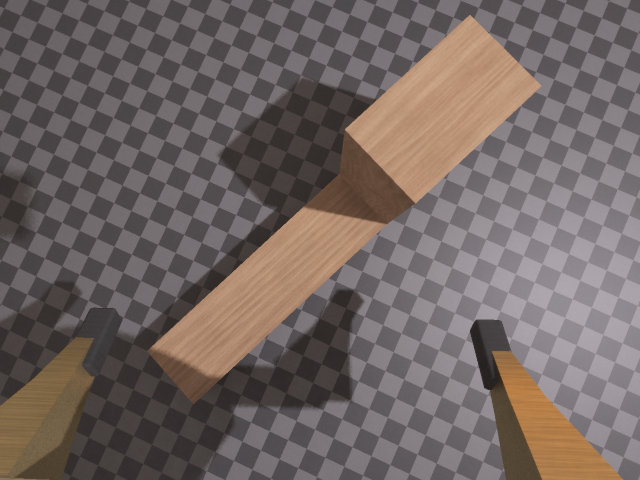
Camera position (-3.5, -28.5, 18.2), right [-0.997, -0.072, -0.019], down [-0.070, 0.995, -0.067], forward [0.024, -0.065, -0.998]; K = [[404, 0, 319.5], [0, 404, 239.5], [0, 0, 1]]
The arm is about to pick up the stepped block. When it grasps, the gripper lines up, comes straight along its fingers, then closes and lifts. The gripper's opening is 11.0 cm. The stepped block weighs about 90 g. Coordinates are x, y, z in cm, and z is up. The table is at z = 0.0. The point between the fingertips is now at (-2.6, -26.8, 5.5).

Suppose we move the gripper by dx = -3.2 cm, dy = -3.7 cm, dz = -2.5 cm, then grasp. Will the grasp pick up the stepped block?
No

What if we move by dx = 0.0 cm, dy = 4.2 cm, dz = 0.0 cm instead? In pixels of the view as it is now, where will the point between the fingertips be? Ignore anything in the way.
(283, 456)

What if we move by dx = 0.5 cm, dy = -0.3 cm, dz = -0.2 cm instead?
(278, 308)
